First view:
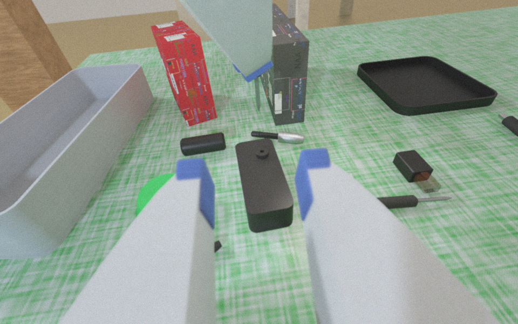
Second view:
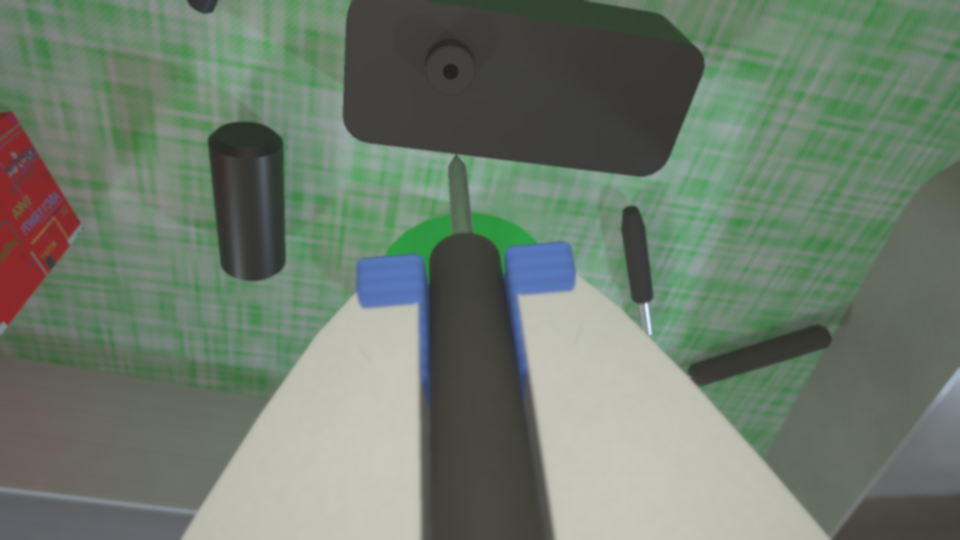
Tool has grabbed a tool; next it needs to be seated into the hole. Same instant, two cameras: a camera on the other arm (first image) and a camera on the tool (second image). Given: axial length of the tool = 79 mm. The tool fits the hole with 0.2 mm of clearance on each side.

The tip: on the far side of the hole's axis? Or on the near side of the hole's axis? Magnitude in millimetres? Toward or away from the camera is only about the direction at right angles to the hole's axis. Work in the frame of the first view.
0.2 mm to the far side
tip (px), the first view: [258, 111]
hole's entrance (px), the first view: [262, 151]
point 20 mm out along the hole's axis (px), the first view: [260, 131]
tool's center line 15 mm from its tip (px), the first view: [257, 92]
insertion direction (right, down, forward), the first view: [0.07, 0.73, 0.68]
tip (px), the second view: [456, 155]
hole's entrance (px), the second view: [450, 71]
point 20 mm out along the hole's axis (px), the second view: [453, 110]
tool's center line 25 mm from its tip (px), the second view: [463, 243]
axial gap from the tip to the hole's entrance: 38.3 mm
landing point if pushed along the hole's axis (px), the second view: [449, 71]
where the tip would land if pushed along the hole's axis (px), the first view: [261, 151]
